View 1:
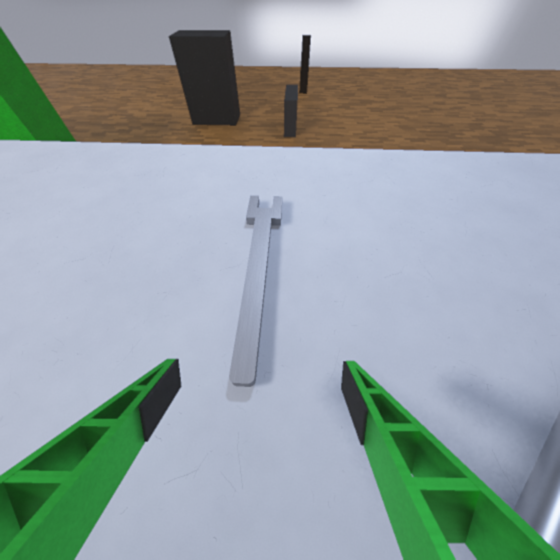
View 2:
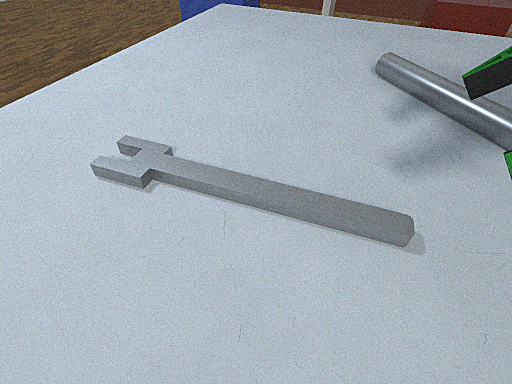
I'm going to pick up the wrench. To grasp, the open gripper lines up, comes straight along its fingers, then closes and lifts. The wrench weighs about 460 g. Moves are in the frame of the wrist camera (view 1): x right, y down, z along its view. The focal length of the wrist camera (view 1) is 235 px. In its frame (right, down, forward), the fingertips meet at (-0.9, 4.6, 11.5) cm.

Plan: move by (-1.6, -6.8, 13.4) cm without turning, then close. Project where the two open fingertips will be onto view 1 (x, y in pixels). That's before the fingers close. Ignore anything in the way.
(218, 258) and (292, 259)

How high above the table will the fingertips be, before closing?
1.0 cm

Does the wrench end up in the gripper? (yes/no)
yes

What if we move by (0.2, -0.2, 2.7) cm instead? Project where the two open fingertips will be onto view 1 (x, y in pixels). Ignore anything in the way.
(202, 352) and (332, 353)
